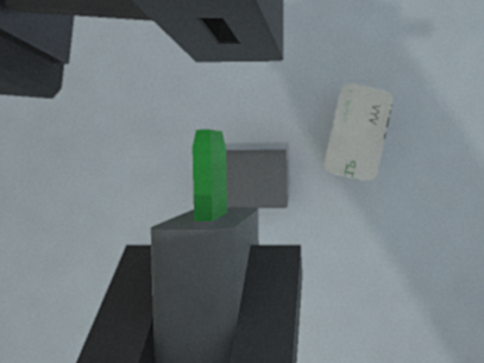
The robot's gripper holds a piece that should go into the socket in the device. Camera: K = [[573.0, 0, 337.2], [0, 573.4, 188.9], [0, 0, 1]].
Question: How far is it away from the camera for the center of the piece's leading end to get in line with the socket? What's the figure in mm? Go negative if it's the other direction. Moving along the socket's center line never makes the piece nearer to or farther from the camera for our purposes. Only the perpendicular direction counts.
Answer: -0.9

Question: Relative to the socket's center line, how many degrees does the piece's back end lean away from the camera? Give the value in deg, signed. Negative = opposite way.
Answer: 7

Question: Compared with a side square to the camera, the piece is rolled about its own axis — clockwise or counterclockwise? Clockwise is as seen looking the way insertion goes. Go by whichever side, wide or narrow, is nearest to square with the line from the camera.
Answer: Counterclockwise

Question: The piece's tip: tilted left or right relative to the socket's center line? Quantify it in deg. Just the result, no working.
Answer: Left, 2 degrees

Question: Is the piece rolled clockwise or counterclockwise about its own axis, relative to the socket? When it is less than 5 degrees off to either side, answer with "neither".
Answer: neither
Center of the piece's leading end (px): (209, 130)
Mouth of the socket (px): (220, 31)
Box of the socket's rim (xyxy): [199, 18, 238, 43]
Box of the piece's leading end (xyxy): [195, 129, 222, 131]
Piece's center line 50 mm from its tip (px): (214, 356)
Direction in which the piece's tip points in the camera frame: [-0.01, -1.00, -0.07]
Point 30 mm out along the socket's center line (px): (219, 169)
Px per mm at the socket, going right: 4.7
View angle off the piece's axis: 88 degrees
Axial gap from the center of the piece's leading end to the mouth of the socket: 21.5 mm
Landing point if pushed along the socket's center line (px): (210, 32)
